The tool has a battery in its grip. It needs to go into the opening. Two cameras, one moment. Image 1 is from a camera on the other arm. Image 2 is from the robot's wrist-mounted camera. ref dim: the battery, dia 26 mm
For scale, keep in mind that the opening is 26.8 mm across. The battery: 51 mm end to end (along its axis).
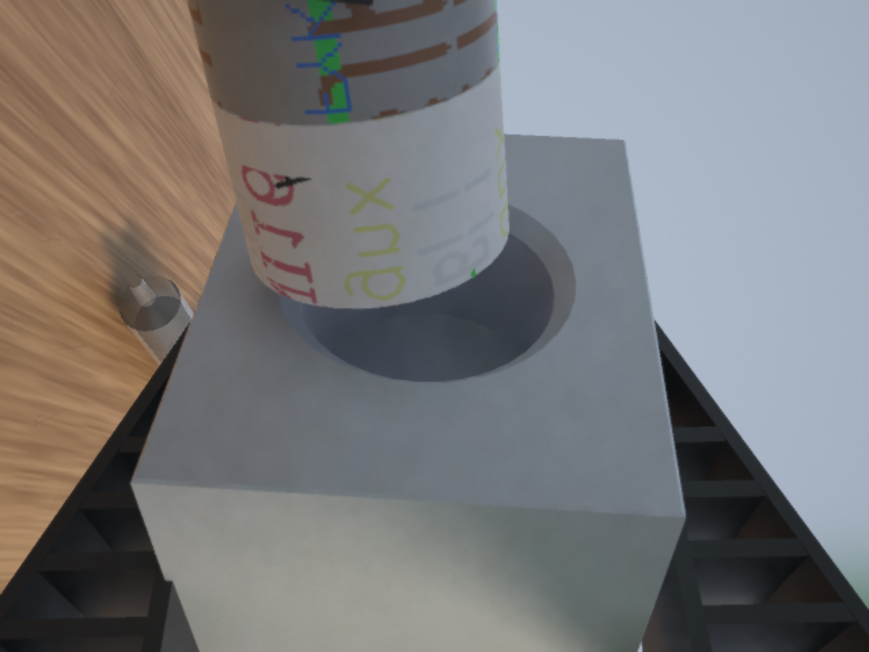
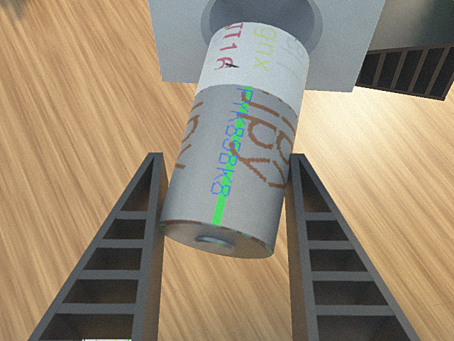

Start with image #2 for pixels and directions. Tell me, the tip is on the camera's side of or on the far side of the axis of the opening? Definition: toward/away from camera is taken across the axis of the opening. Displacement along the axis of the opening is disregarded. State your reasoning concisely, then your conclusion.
Image #2: tip at (258, 56), opening at (260, 30)
Image #1: tip at (380, 239), opening at (427, 273)
Let g be the gap along the axis, d the offset away from image #2's camera, and s the offset to the right in image #2
s ≈ -0.2 mm
In image #2 it looks 6.4 mm out along the axis: 0.69 g + 0.72 d = 6.4
In image #1 it looks -4.8 mm across the axis (right is positive): -1.0 d - 0.04 s = -4.8
Solving: g = 4.3 mm, d = 4.8 mm
Final answer: far side

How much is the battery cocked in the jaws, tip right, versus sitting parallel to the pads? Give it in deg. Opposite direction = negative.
12

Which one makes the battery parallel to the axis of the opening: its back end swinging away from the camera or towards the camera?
towards

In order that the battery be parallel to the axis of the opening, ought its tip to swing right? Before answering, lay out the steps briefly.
Tip at (258, 56)
50 mm back along its center line: (214, 242)
If it were straight, that would be at (249, 238)
The difference has a component of 35.1 px left
At about 4.71 px/mm, that's 35.1 / 4.71 = 7.5 mm
Its back end leans asin(7.5 / 50) = 9° that way, so its tip points right
Final answer: no
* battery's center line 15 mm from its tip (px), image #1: (358, 96)
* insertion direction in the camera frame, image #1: [-0.02, 0.72, 0.69]
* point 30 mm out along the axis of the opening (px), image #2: (255, 127)
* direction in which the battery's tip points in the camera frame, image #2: [0.22, -0.90, 0.37]
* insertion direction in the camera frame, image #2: [0.07, -0.87, 0.49]
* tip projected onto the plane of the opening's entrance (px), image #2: (259, 43)
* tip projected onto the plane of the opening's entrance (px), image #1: (381, 271)
